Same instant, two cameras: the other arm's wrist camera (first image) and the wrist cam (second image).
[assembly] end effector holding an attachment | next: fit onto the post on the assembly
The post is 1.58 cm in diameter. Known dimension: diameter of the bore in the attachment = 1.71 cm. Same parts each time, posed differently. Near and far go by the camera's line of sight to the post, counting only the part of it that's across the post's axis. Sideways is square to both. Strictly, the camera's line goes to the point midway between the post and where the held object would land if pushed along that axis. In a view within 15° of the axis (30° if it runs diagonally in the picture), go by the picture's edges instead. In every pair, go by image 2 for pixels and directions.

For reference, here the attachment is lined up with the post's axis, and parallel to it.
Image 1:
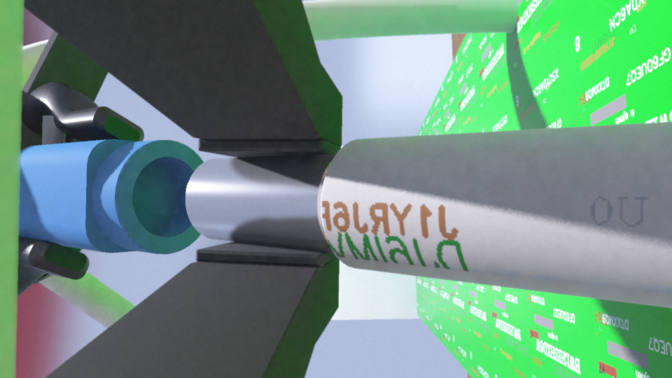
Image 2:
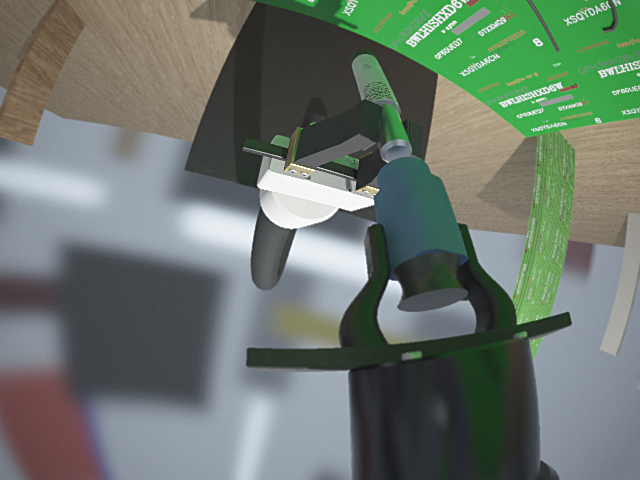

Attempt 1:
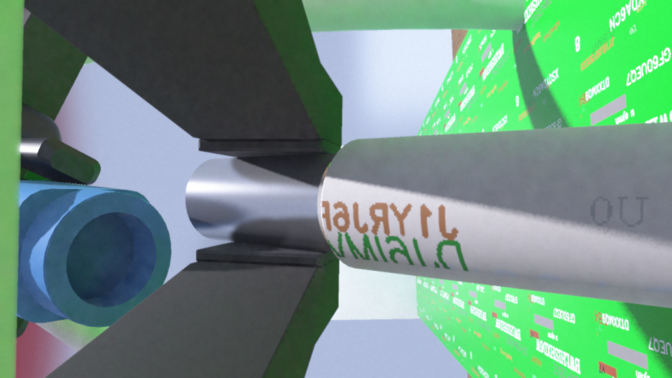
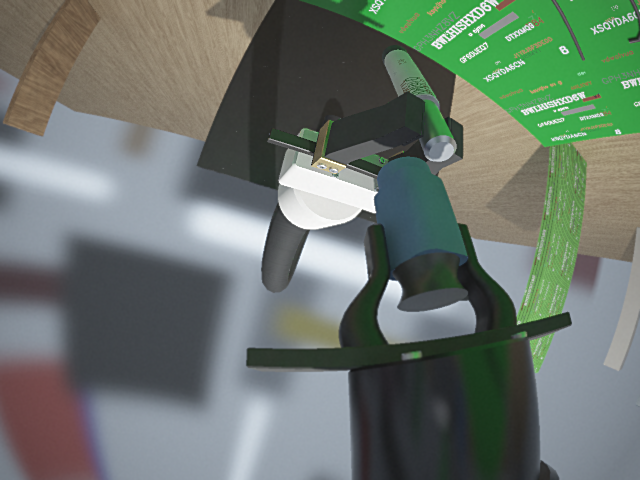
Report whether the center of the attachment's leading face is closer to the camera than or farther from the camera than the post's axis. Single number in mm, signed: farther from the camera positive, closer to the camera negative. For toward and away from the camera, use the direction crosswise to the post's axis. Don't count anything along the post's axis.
1.1
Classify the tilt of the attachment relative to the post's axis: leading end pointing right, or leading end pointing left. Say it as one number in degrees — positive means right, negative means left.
-2
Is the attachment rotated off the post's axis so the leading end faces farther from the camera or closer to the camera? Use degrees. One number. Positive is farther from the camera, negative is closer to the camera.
-2
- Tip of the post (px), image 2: (441, 151)
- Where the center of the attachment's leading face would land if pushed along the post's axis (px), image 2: (401, 165)
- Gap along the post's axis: 6.7 mm

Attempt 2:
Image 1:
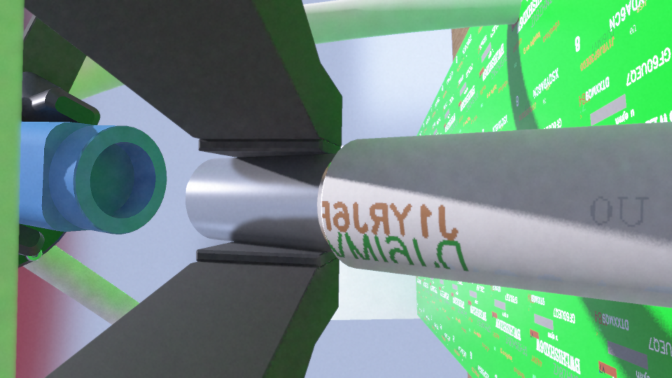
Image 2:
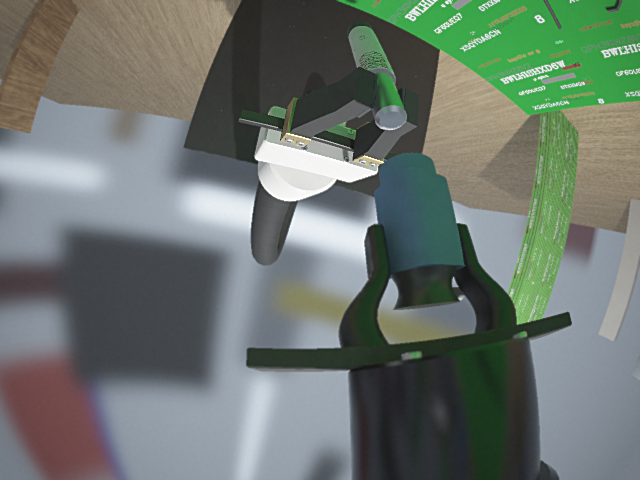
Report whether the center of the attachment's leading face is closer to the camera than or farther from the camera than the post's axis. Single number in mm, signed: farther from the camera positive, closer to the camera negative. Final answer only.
4.3
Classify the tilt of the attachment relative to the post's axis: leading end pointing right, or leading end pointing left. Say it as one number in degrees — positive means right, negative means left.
3
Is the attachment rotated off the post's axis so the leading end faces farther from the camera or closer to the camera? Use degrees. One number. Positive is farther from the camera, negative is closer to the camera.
-7
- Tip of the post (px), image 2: (391, 120)
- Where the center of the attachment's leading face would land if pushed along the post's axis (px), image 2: (394, 127)
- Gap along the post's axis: 27.1 mm
